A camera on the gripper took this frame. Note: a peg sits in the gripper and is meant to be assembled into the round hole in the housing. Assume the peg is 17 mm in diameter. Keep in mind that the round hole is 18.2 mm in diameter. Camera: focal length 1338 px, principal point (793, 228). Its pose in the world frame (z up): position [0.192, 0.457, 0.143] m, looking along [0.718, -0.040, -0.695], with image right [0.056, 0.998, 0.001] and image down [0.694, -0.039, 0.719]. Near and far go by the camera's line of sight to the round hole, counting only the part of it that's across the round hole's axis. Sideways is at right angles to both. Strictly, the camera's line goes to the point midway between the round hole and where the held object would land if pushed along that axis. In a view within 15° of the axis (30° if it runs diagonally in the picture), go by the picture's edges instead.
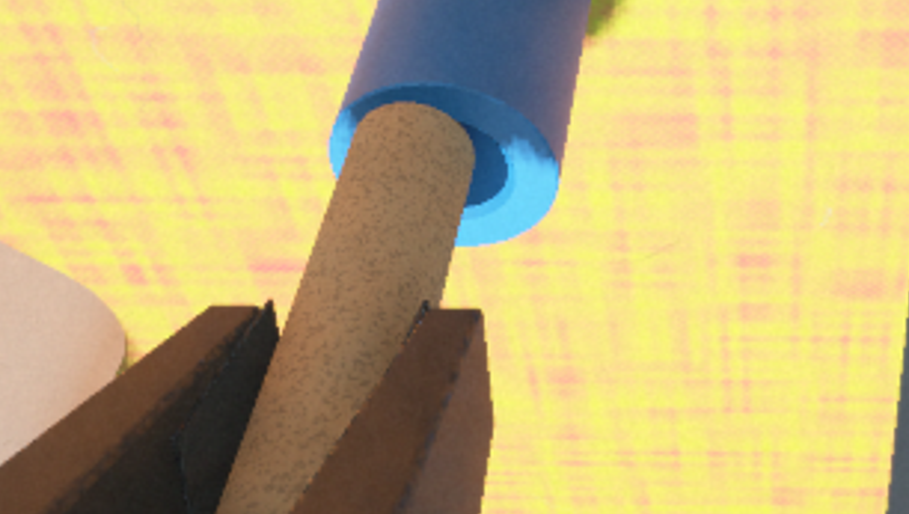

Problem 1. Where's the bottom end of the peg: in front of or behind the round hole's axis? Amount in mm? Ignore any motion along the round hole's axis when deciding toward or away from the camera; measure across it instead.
5 mm in front
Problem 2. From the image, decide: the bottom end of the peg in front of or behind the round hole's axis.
In front
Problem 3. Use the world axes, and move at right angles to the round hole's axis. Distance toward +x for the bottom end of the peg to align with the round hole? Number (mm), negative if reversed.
+7
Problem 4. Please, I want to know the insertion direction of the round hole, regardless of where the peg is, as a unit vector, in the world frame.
[0.00, 0.00, -1.00]
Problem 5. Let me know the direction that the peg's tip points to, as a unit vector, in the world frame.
[0.11, -0.04, -0.99]
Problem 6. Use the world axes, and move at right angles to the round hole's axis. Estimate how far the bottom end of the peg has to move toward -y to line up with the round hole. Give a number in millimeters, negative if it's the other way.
-2
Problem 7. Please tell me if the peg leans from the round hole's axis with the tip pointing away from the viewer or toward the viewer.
Away
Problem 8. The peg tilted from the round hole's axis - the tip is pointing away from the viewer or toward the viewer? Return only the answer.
Away
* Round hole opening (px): (444, 170)
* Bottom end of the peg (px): (414, 151)
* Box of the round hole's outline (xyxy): [381, 125, 506, 213]
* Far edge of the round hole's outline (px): (433, 211)
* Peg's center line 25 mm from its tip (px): (379, 267)
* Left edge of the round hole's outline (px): (382, 154)
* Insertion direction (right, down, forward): [0.00, -0.72, 0.69]
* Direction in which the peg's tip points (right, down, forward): [-0.04, -0.64, 0.77]
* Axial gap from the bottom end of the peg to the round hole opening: 3 mm
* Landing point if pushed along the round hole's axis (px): (418, 137)
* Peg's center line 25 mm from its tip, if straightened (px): (376, 282)
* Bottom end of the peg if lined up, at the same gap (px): (441, 184)
